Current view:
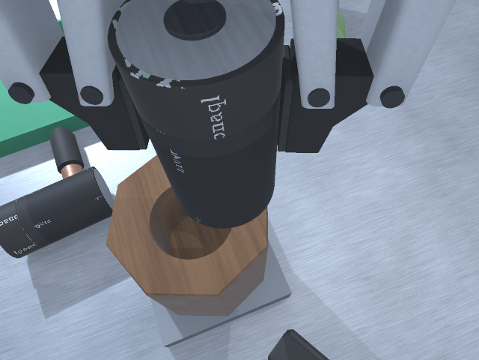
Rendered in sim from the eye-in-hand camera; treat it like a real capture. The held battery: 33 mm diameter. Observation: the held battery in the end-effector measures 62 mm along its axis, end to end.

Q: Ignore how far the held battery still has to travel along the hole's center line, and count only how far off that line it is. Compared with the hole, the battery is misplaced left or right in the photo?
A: Right

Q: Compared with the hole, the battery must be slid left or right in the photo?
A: Left

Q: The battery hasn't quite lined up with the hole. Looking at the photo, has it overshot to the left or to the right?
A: It has overshot to the right.

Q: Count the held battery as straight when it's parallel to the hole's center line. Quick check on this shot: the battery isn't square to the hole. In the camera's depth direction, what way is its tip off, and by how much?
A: Toward the camera, 3°
